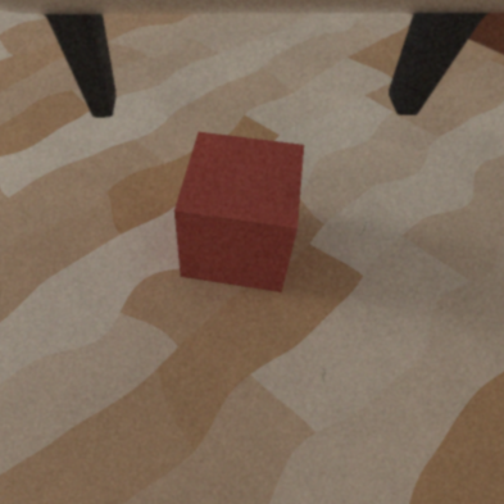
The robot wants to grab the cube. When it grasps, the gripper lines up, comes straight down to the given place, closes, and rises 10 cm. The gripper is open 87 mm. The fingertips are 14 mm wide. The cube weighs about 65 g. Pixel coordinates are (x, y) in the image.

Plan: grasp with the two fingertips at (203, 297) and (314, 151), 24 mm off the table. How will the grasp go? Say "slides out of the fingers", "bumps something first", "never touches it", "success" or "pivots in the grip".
success
